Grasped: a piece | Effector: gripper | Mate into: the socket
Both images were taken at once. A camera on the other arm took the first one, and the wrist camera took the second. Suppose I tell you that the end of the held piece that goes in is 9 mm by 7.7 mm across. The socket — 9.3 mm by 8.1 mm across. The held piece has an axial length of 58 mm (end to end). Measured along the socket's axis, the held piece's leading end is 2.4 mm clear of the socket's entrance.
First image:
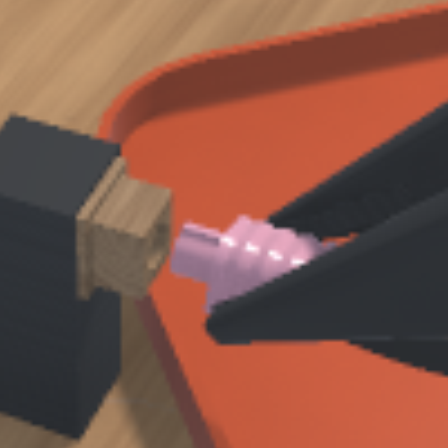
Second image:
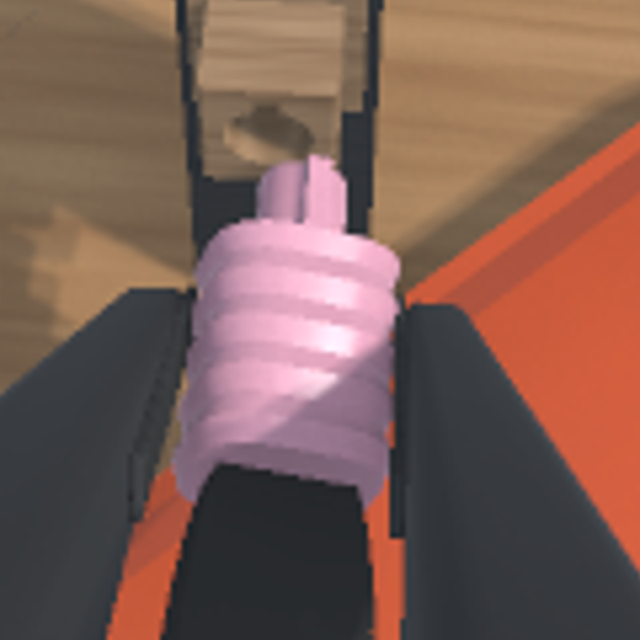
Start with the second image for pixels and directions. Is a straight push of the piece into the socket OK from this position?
No. Twist the piece 17° anticlockwise, as seen from its tail end. Shift the piece 3.5 mm to the left and 3.0 mm toward the viewer. Then slide it straight in.
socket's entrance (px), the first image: (158,245)
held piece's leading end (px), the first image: (178,250)
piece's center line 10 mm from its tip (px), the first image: (234,267)
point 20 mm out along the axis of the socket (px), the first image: (271,280)
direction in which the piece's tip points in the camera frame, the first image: [-0.88, -0.32, 0.35]
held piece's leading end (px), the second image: (303,183)
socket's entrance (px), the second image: (268,138)
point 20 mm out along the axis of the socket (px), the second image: (245,355)
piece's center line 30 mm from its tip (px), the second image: (276,535)
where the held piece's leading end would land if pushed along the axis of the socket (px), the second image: (305,160)
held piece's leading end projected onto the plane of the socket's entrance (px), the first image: (166,246)
